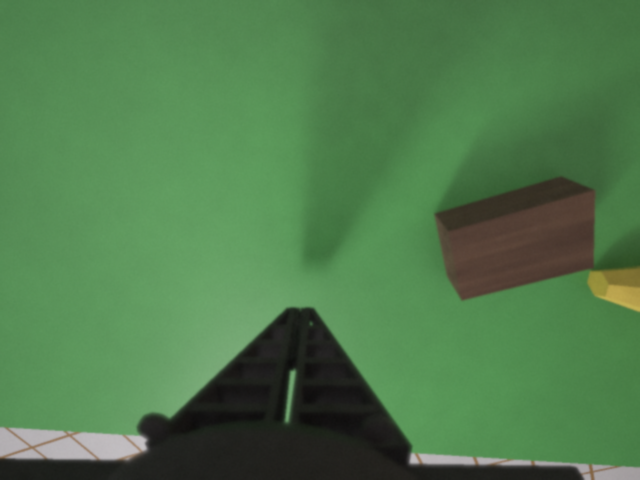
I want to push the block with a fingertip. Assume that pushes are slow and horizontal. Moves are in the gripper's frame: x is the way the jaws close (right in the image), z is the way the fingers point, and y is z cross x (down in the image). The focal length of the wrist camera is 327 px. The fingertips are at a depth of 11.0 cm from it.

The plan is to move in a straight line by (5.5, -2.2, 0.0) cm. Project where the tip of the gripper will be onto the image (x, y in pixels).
(480, 253)

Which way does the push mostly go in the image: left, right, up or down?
right

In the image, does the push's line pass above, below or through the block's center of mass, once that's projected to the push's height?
Through it

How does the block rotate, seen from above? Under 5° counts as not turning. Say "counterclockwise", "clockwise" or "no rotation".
no rotation
